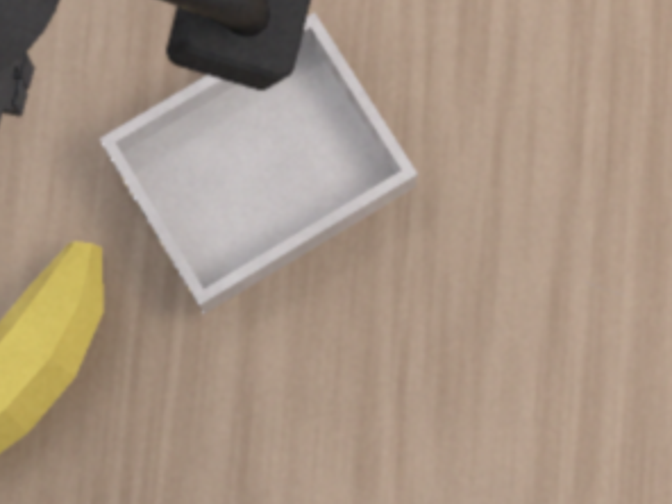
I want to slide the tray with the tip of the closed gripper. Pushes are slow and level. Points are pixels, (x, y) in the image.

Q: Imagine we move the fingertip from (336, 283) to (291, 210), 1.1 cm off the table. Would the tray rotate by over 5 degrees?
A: No

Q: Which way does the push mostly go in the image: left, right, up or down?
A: up
